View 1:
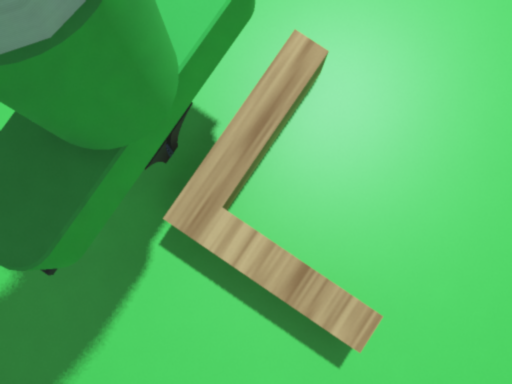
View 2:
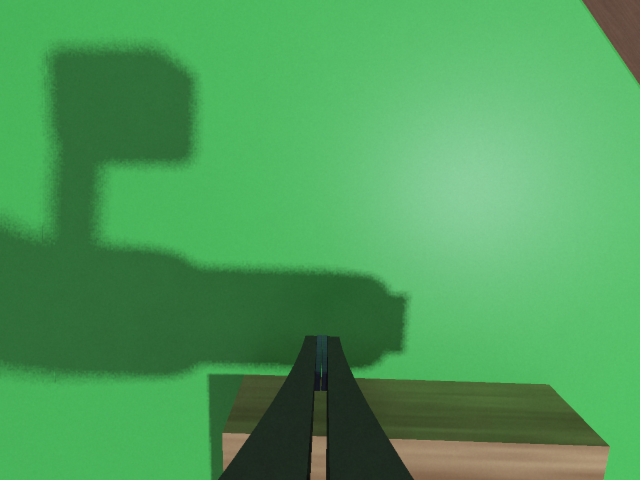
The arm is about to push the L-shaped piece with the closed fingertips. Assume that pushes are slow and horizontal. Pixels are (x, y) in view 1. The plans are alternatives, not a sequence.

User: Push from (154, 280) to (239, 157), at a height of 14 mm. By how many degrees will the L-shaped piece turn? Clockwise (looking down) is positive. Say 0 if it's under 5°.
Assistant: 31

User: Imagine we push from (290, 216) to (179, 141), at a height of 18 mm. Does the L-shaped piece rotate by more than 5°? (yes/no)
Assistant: no

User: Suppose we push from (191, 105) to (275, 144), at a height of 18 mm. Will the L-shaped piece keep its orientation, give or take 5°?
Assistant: No.

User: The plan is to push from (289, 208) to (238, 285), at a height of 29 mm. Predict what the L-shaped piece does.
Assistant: It slides, and turns clockwise by about 10° (seen from above).

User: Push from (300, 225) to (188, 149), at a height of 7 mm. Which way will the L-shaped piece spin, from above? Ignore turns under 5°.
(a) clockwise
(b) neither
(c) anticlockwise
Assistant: b

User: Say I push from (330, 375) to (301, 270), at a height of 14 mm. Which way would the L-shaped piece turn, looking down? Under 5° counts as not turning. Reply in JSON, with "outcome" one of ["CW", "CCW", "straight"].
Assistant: {"outcome": "CCW"}

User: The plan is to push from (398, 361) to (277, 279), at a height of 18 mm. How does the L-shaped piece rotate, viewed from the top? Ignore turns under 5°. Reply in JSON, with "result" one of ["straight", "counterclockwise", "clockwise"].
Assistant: {"result": "clockwise"}

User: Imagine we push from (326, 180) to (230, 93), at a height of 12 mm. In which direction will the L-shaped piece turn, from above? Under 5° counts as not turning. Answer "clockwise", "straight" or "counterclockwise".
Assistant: counterclockwise

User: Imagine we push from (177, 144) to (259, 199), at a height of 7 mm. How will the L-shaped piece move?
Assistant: It slides along with almost no turn.

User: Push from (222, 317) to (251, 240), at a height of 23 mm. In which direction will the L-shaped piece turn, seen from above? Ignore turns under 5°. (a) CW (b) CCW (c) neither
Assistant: c

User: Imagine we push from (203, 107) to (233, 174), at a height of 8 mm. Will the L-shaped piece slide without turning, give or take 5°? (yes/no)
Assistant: yes

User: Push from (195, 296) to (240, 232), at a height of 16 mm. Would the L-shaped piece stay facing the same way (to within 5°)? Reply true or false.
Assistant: true

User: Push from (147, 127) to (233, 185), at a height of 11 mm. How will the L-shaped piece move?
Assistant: It slides along with almost no turn.
